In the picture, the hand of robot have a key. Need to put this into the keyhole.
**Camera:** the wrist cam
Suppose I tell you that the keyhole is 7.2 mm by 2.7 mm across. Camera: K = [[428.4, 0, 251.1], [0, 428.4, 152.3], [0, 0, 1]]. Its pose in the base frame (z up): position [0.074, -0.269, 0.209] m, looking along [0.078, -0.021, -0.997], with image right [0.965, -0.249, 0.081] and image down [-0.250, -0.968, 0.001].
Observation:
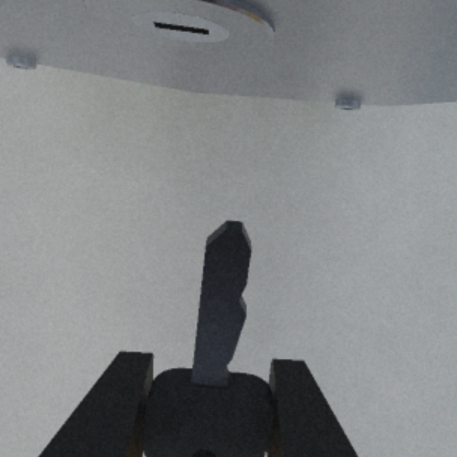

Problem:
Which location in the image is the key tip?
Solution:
x=234, y=225
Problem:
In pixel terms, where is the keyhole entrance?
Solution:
x=181, y=28
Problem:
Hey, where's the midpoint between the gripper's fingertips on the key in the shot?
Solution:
x=211, y=383
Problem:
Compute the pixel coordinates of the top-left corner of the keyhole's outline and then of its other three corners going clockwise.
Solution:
x=152, y=21, x=208, y=29, x=208, y=34, x=155, y=27
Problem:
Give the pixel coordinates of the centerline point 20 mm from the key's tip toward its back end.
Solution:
x=218, y=343
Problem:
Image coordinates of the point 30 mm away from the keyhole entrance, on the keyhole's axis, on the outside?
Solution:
x=155, y=253
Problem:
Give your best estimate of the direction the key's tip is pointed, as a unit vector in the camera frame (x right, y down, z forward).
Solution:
[0.13, -0.92, -0.37]
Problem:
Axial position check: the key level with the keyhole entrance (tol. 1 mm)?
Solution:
No
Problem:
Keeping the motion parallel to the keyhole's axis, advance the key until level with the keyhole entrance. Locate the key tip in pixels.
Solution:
x=256, y=32
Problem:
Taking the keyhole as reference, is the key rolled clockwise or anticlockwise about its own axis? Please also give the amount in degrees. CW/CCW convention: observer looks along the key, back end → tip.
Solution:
1° anticlockwise
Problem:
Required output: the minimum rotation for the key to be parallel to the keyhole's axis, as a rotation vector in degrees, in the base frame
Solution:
[-21, 8, 0]
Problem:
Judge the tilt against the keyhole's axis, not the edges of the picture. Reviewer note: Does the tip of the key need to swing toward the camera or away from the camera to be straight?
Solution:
The tip needs to swing 22° away from the camera.
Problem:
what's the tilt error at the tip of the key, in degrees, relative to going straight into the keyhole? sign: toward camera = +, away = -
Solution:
+22°
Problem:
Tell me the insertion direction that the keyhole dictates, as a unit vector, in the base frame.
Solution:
[0.36, 0.93, 0.00]
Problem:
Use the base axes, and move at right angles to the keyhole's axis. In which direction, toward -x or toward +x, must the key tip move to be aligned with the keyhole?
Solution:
-x
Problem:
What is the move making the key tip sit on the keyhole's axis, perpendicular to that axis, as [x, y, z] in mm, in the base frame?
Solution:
[-9.2, 3.5, -2.7]
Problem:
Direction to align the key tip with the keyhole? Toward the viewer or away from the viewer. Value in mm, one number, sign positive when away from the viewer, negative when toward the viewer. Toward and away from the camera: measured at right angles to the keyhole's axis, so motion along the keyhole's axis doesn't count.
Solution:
3
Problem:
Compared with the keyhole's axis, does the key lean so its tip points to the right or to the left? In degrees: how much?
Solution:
1° left
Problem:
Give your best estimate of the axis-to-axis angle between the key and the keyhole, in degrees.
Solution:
22
